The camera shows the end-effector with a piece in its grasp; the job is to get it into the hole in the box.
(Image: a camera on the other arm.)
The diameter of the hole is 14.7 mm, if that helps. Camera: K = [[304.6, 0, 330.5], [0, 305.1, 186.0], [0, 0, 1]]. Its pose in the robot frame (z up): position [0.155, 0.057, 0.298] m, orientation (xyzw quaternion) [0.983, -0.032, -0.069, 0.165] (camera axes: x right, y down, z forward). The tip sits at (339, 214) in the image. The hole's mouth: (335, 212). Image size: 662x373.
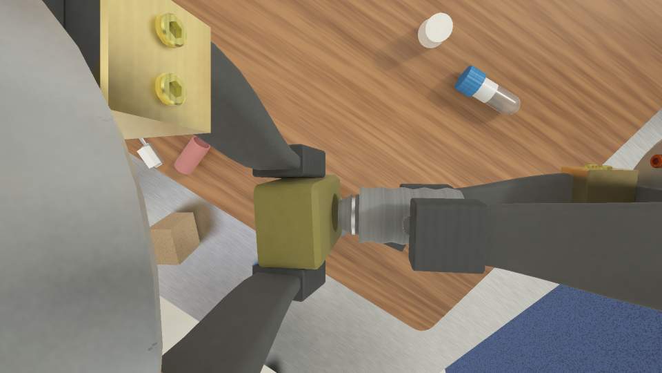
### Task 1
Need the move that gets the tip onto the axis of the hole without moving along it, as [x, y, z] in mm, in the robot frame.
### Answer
[0.6, -2.8, -8.1]

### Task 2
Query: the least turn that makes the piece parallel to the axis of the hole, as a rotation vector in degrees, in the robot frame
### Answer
[0, -4, 3]

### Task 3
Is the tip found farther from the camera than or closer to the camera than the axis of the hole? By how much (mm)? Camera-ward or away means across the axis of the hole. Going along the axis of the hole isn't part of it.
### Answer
9 mm closer

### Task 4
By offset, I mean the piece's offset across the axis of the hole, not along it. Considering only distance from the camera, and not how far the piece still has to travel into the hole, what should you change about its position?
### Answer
Move it farther from the camera

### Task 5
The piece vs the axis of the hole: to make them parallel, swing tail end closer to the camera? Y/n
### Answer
Yes

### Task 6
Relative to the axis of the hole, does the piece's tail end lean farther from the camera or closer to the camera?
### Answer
Farther

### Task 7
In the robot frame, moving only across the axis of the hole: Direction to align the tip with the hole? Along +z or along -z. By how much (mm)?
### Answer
8 mm -z

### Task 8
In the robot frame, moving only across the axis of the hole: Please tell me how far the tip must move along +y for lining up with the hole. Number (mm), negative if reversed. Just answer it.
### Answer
-3

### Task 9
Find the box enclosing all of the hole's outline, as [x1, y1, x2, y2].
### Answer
[331, 193, 339, 230]

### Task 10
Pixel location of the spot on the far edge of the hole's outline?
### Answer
(339, 212)

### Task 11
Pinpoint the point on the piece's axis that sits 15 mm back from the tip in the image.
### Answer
(380, 215)

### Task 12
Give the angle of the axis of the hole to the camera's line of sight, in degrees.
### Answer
79

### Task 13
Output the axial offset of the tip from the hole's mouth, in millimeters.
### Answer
3

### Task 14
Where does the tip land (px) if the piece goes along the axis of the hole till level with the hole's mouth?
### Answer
(331, 214)
